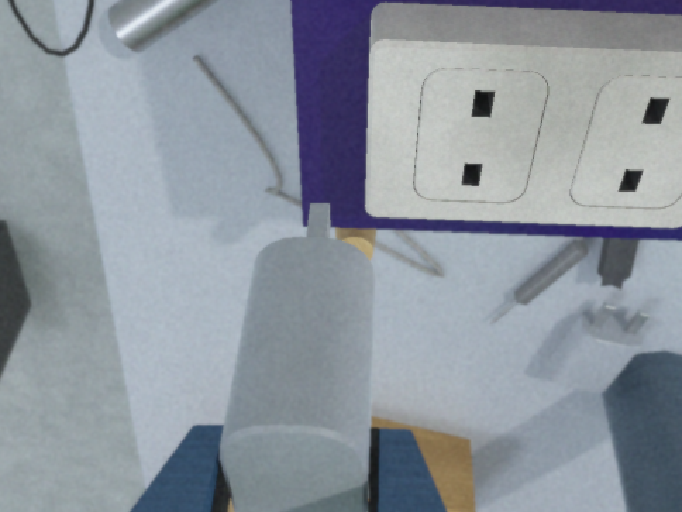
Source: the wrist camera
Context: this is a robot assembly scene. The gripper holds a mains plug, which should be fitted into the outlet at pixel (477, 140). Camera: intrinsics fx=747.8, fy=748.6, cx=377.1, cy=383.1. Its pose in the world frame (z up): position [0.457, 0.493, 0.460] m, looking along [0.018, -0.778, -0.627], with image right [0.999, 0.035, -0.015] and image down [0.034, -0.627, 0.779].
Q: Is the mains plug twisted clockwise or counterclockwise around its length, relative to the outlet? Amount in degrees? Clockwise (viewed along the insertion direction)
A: Counterclockwise, 1°
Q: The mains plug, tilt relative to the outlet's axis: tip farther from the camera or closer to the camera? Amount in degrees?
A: Closer, 1°
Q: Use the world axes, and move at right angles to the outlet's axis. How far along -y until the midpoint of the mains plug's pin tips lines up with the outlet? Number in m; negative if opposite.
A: 0.0035
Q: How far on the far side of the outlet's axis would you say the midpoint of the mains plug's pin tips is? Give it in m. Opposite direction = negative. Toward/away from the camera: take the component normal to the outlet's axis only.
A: -0.0067
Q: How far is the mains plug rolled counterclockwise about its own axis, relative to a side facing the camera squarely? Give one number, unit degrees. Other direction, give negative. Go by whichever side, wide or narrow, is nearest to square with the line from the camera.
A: 7
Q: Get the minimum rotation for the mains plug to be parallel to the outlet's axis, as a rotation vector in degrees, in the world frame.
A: [-1, 1, 0]
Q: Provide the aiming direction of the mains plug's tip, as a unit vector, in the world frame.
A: [0.01, 0.01, -1.00]
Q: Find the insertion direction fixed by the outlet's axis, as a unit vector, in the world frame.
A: [0.00, 0.00, -1.00]
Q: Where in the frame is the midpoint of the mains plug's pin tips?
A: (322, 252)
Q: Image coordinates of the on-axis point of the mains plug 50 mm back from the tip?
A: (303, 435)
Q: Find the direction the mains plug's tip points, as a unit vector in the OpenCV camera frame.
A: [0.03, -0.79, 0.62]
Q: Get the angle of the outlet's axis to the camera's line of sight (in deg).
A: 34°
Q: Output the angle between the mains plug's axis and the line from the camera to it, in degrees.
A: 42°
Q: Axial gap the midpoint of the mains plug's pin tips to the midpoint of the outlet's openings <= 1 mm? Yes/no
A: No
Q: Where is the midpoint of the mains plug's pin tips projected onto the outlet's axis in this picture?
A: (492, 270)
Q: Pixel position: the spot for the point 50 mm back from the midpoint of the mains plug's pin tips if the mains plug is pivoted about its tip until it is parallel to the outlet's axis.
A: (306, 433)
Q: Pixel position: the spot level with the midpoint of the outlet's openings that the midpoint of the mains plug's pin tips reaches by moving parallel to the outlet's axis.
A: (334, 123)
